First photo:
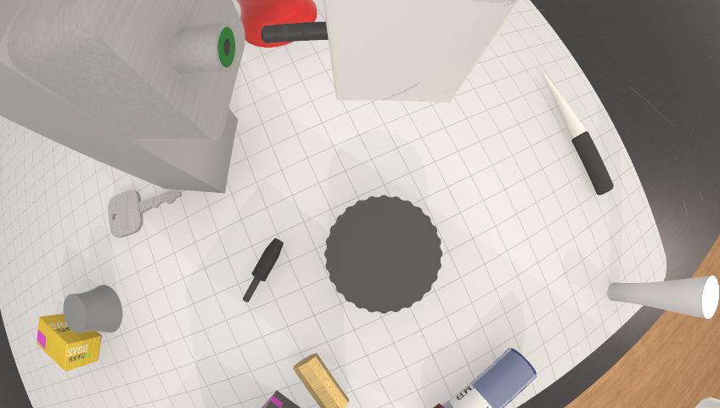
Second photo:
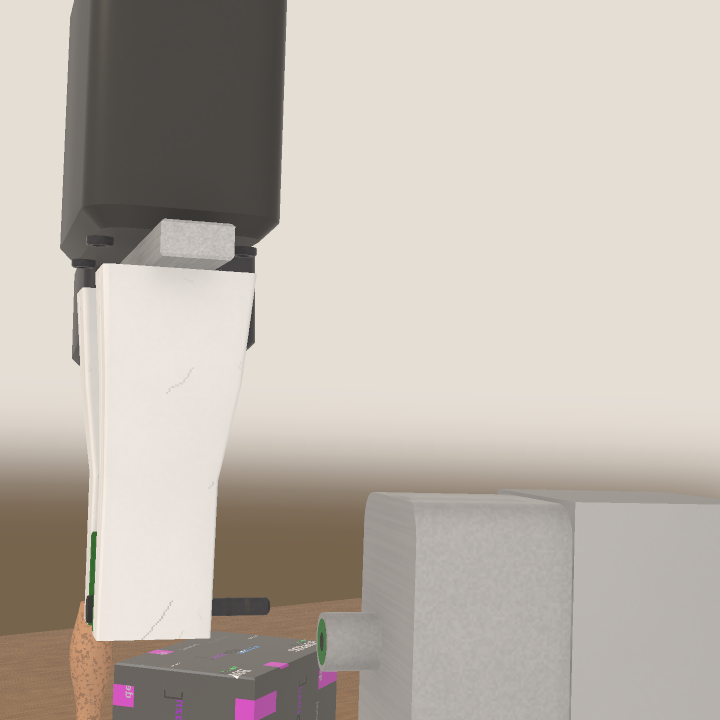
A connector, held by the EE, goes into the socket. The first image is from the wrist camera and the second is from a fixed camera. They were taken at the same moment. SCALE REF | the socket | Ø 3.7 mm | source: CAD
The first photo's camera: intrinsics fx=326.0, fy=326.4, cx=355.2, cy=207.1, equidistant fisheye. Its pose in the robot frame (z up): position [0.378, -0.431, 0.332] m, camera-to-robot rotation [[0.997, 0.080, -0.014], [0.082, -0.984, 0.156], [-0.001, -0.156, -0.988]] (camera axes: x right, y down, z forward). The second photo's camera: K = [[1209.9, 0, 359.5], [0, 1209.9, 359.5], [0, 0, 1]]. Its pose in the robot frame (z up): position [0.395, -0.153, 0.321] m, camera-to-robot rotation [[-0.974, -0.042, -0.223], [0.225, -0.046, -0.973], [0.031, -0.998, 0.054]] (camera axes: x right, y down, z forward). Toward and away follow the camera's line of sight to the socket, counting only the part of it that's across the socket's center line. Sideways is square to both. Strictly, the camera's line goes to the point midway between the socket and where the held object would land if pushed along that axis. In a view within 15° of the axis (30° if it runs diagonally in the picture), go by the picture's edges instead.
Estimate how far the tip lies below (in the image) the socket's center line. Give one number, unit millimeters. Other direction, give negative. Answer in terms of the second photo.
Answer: -7

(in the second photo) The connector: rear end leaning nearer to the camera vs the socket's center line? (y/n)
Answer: Yes

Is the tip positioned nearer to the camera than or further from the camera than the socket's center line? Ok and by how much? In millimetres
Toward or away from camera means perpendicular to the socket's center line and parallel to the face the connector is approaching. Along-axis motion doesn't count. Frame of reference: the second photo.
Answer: 1 mm further

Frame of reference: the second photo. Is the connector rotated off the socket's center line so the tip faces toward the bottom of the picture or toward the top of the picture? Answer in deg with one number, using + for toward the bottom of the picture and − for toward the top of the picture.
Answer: -0.8

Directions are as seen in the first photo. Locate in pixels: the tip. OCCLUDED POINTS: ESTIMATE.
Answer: [262, 34]

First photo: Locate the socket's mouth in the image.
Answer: [226, 47]

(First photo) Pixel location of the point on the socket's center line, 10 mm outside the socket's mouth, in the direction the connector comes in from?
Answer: [270, 45]

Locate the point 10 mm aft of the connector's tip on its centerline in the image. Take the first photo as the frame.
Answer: [315, 31]

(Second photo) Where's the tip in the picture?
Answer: [268, 606]

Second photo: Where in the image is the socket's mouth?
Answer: [321, 641]

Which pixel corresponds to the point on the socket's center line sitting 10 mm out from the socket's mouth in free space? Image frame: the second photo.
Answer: [271, 642]

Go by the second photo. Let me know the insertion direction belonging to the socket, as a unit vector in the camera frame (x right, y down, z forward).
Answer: [0.97, 0.04, 0.22]

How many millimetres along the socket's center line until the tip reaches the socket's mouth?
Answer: 10 mm

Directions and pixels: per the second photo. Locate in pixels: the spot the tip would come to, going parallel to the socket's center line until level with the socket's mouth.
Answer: [320, 605]

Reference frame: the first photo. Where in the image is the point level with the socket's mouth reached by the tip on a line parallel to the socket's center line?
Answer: [212, 37]

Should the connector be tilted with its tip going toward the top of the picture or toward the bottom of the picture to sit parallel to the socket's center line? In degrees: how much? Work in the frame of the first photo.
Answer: 3.6° up

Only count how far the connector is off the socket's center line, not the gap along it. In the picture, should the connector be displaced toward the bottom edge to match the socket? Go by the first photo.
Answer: Yes

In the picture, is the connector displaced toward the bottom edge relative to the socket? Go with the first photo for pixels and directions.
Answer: No
